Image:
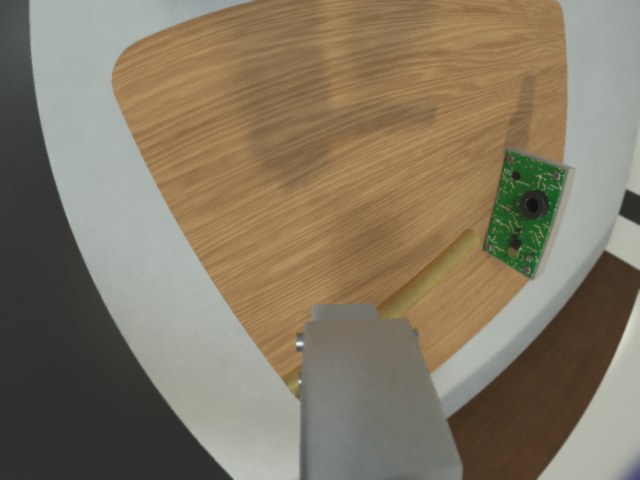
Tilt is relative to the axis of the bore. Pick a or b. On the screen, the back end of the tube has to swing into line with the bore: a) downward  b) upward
b

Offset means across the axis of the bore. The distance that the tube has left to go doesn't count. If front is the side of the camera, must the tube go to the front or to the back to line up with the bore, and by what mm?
To the back, 4.9 mm.

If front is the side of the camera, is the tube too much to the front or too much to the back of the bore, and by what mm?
Too much to the front, 4.9 mm.

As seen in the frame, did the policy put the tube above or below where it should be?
Below
